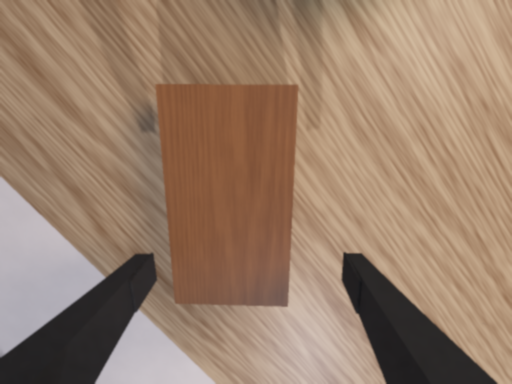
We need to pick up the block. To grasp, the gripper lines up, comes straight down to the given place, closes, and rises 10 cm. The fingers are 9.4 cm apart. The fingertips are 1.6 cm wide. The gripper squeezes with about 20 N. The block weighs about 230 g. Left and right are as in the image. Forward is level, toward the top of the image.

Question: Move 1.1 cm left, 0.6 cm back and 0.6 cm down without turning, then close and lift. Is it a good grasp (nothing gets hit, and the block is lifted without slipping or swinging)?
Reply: No.

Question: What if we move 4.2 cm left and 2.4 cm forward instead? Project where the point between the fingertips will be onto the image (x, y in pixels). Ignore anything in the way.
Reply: [159, 221]

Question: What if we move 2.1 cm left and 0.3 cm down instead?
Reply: [207, 262]

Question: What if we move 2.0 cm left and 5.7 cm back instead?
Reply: [213, 354]
